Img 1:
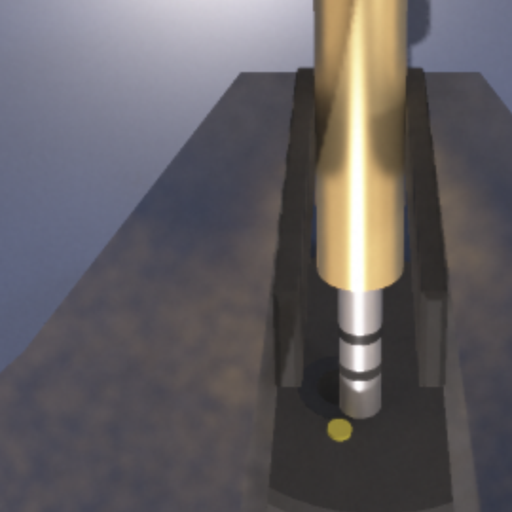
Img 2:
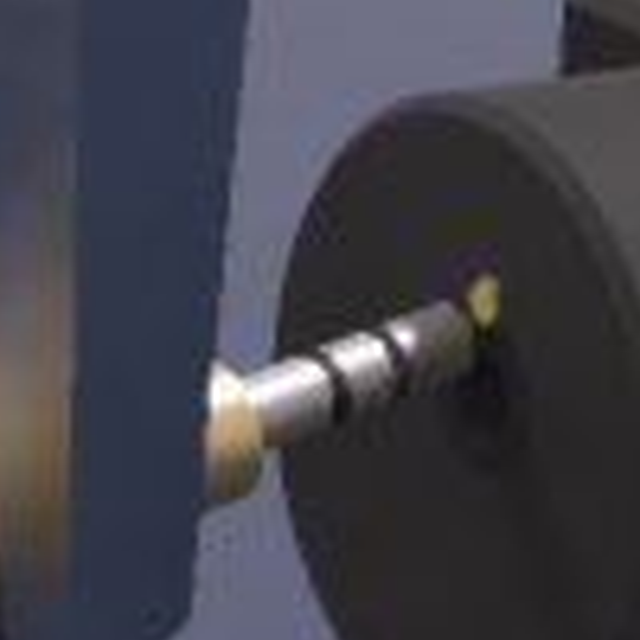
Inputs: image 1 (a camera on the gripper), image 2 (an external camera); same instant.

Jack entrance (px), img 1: (340, 387)
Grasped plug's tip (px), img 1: (360, 409)
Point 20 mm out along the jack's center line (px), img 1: (360, 207)
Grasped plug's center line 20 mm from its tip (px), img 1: (360, 201)
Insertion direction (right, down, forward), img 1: [-0.09, 0.84, 0.54]
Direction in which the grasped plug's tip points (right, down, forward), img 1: [0.00, 0.92, 0.39]
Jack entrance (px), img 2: (483, 399)
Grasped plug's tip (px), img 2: (459, 335)
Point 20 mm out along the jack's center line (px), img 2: (107, 456)
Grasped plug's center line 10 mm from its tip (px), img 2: (286, 401)
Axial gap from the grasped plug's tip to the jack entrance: 0.0004 m
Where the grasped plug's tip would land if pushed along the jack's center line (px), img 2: (466, 334)
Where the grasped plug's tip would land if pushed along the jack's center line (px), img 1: (359, 413)
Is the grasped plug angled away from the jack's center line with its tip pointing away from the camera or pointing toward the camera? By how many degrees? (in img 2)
Away, 1 degree
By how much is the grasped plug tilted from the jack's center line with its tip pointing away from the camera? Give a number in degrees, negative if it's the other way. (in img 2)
1
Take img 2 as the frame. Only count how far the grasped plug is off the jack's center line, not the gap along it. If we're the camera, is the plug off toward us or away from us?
away from us
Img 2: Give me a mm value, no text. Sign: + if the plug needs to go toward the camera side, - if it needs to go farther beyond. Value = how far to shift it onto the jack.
0.6
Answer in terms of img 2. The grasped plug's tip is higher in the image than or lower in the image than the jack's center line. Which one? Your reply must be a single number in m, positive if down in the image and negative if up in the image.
-0.0031
